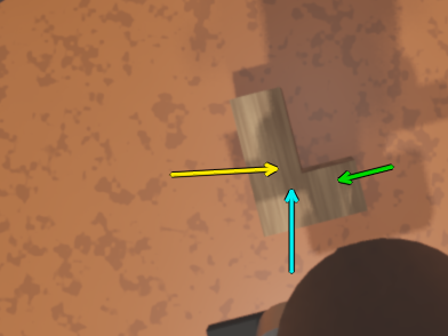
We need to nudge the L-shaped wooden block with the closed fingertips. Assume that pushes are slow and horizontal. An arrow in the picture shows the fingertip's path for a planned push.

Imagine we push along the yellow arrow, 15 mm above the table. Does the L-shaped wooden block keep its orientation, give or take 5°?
Yes
